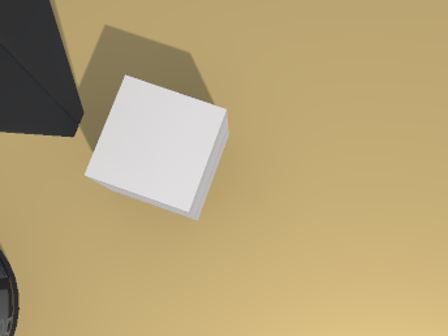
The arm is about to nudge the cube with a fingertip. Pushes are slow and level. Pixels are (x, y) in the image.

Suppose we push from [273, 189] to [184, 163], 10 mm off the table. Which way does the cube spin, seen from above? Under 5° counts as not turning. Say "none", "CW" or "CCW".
none
